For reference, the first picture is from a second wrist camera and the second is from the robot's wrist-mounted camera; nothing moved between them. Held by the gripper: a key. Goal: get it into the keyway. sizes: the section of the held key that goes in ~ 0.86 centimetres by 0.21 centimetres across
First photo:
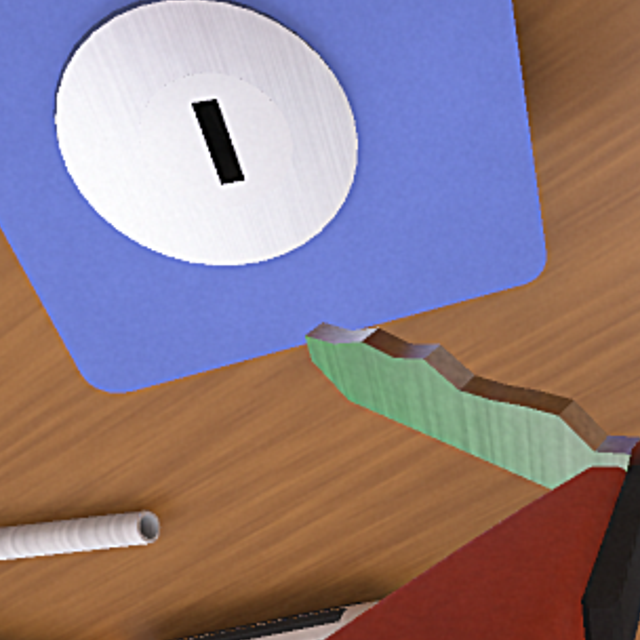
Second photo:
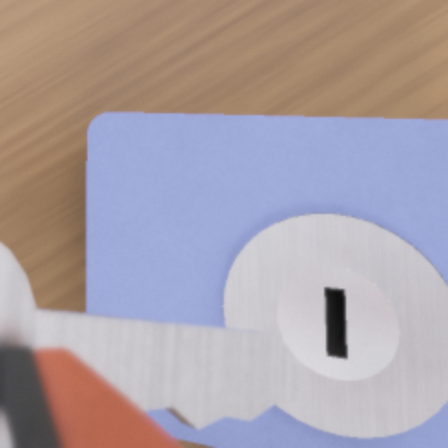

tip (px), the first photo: x=317, y=341
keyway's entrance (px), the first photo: x=219, y=142
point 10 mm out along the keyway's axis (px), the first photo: x=237, y=178
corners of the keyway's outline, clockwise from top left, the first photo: x=190, y=102, x=216, y=98, x=245, y=179, x=221, y=184
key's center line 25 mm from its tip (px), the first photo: x=581, y=454
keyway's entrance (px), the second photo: x=335, y=322
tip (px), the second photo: x=290, y=382
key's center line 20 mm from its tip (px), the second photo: x=119, y=370
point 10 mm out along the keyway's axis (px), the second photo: x=327, y=335
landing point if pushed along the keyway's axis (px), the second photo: x=336, y=315
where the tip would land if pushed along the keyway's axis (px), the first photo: x=221, y=150
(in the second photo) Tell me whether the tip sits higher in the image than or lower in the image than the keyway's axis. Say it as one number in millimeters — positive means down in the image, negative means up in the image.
-0.9
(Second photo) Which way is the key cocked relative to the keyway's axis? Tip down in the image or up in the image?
down
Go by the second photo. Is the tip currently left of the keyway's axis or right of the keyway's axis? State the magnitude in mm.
right, 0.1 mm
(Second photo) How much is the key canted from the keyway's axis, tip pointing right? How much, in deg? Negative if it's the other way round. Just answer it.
33
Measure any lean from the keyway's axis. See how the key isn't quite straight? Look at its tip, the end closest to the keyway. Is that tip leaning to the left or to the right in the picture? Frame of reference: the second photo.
Right
